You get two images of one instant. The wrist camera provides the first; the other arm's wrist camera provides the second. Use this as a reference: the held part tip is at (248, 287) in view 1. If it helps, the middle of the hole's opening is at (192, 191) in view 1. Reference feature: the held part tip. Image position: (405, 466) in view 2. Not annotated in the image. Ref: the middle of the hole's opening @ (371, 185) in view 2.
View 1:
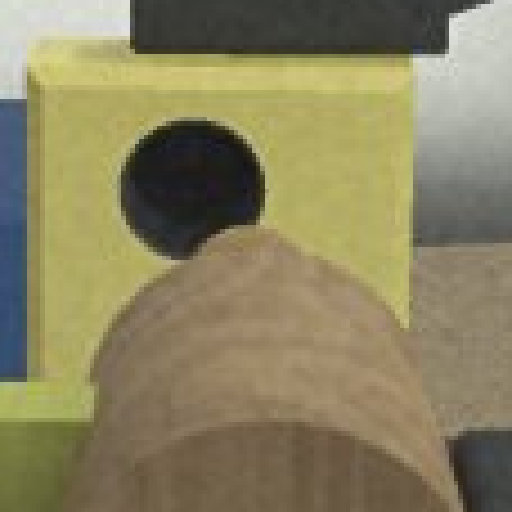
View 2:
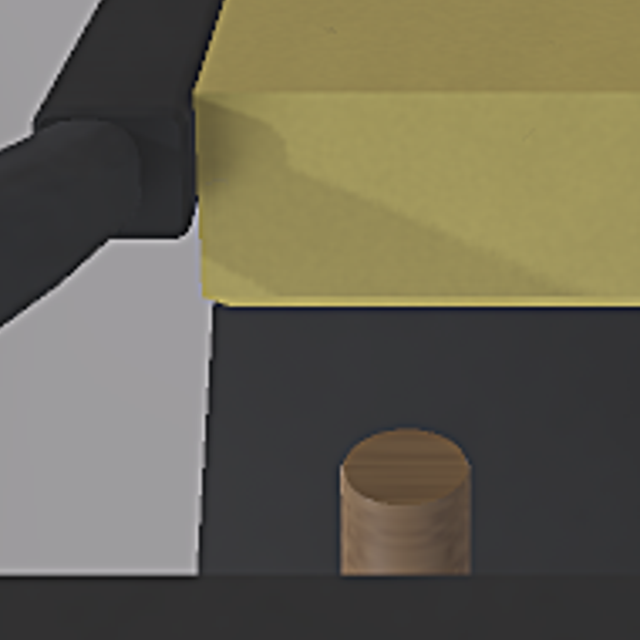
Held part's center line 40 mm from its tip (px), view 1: (259, 465)
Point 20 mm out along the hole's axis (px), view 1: (190, 250)
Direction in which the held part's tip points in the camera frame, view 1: [-0.01, -0.23, 0.97]
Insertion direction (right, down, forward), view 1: [-0.01, -0.23, 0.97]
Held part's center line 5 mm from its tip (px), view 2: (405, 523)
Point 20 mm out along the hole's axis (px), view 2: (374, 417)
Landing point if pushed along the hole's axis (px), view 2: (403, 213)
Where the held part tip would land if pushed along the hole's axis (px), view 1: (244, 220)
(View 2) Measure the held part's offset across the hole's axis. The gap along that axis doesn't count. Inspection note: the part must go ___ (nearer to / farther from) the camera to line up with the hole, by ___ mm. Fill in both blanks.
Farther from, 4.5 mm
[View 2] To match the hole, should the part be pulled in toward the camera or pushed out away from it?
Pushed out
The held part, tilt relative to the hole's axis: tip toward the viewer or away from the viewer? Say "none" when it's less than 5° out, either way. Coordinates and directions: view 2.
none
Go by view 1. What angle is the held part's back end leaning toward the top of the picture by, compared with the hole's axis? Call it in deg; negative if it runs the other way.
0
